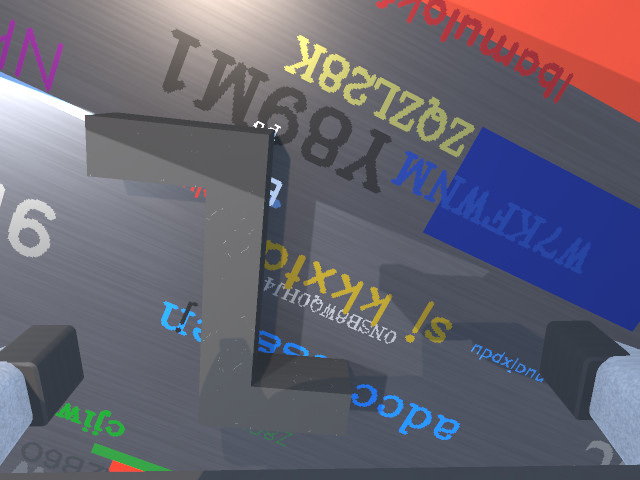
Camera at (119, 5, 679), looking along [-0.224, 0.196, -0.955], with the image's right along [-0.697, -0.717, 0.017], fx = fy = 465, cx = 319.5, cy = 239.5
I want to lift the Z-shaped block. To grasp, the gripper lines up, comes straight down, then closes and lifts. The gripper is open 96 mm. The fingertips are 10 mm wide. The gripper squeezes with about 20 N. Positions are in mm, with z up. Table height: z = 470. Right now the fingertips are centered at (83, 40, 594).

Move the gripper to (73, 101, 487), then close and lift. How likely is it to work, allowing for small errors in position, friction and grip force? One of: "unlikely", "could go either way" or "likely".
likely

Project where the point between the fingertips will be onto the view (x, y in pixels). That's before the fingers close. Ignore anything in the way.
(234, 324)

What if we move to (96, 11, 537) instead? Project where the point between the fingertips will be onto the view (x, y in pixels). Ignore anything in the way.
(349, 166)

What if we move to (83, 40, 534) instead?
(312, 255)

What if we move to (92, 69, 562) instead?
(216, 333)

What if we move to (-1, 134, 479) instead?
(297, 447)

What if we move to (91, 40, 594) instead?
(286, 326)
